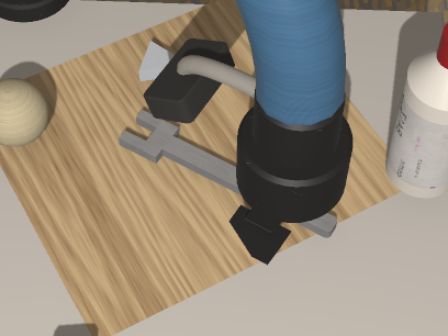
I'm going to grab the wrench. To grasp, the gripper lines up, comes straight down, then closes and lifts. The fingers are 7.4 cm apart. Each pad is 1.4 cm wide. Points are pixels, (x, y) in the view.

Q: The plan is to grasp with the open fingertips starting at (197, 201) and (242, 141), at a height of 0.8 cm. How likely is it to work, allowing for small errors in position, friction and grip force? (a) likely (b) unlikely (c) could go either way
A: c
